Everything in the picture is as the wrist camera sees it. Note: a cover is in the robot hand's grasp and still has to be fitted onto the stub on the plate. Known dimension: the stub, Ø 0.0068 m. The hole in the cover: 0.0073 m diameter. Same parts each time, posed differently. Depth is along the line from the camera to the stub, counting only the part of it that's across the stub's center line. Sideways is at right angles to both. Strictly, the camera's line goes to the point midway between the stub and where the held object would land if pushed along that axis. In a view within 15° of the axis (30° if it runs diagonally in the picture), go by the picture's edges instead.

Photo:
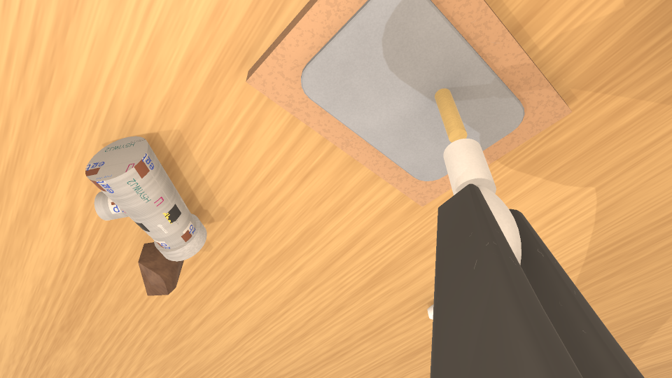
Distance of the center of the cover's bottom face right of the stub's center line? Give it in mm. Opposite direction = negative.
-1

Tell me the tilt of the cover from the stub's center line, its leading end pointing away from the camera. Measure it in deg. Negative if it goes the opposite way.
0.9

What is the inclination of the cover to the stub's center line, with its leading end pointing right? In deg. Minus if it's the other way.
1.5

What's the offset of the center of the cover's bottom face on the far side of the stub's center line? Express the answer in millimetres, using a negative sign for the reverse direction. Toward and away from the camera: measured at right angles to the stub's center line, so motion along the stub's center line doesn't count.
-3

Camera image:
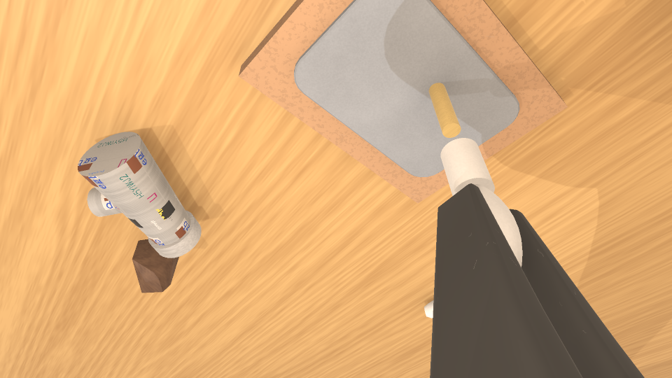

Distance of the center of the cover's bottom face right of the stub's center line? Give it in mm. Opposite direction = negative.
0

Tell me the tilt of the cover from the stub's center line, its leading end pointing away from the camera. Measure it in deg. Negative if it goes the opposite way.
0.0

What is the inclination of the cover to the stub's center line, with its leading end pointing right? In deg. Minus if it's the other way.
0.0

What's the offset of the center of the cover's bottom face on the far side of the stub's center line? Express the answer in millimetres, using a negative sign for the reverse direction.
0

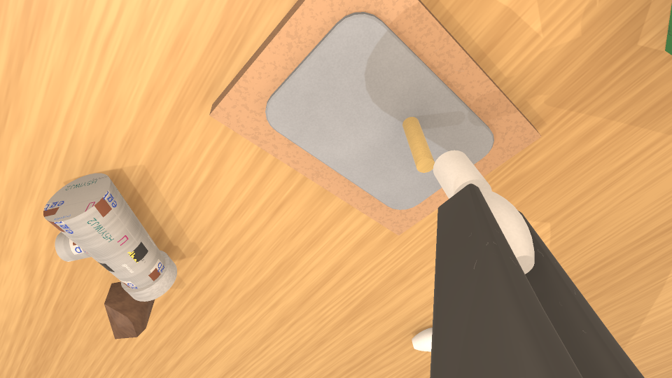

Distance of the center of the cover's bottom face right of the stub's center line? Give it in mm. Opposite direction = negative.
8

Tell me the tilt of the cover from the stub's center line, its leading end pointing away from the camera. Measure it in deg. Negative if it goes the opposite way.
7.0

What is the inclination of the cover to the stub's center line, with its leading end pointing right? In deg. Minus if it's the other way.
-6.6

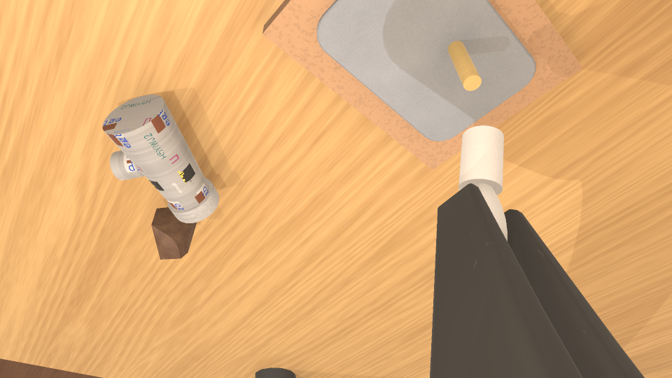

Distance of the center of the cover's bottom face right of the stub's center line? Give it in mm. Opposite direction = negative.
-4

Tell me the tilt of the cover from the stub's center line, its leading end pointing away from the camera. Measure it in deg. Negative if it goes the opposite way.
-9.5

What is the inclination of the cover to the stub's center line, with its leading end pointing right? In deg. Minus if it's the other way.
20.6

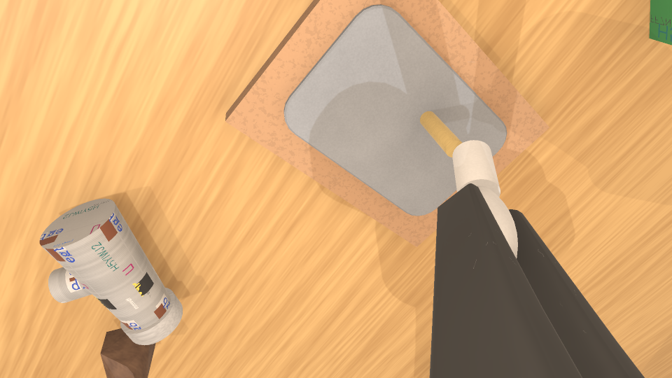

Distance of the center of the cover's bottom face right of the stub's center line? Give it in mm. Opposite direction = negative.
3

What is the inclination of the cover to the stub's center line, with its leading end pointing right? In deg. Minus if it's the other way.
20.1

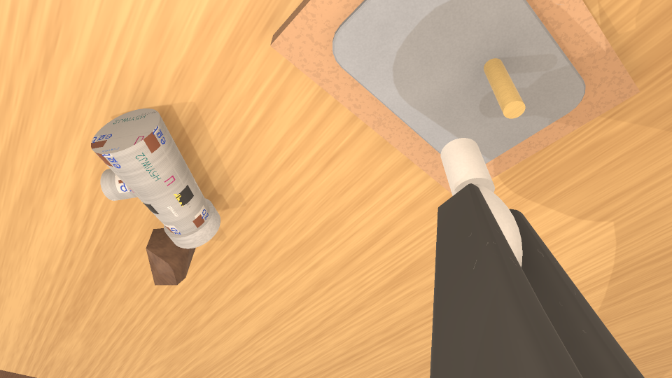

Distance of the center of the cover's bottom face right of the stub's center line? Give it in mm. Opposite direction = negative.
-21

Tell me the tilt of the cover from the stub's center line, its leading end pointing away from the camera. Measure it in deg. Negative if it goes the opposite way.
-1.7

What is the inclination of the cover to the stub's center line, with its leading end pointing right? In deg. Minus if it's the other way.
-2.1

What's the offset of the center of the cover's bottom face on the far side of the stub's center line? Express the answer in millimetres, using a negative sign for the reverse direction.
8

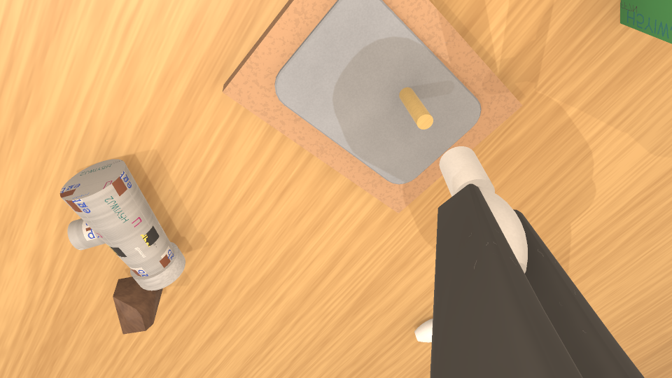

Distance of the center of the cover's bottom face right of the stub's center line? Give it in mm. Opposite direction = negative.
2

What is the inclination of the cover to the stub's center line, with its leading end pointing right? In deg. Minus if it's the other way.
5.1

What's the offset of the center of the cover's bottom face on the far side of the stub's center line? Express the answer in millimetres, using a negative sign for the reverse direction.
4

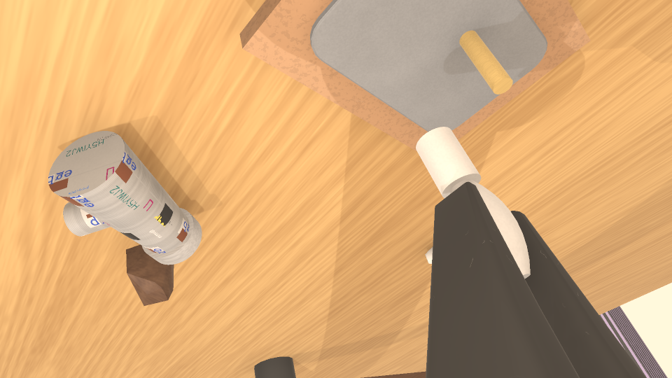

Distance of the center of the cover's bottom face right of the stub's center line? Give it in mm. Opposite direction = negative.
-27

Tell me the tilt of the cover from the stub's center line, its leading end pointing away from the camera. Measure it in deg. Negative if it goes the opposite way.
-5.9

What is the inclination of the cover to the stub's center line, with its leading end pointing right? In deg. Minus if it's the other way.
-2.1
